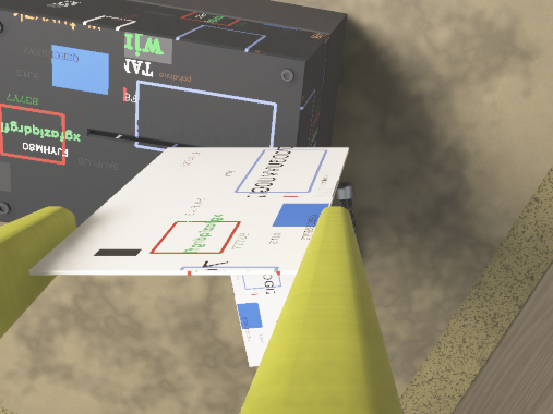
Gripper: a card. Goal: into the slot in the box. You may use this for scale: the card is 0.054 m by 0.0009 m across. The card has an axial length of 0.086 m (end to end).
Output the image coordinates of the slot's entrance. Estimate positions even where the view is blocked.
(178, 146)
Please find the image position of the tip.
(258, 148)
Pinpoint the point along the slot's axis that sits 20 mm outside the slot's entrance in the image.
(157, 166)
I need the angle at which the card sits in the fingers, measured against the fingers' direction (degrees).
0 deg
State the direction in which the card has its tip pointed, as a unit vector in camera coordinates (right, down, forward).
[0.00, -0.38, 0.93]
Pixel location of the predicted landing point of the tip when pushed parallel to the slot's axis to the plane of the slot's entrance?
(263, 142)
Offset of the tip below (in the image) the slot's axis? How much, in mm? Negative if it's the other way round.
-1.4
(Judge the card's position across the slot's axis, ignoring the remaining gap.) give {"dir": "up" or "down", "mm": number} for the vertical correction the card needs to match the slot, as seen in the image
{"dir": "down", "mm": 1.4}
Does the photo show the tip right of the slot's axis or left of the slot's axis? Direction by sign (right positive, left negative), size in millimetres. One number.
26.3
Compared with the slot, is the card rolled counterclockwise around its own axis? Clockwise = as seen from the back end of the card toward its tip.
yes
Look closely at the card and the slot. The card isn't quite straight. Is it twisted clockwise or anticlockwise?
anticlockwise
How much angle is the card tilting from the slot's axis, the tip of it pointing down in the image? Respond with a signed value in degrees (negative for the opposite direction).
0
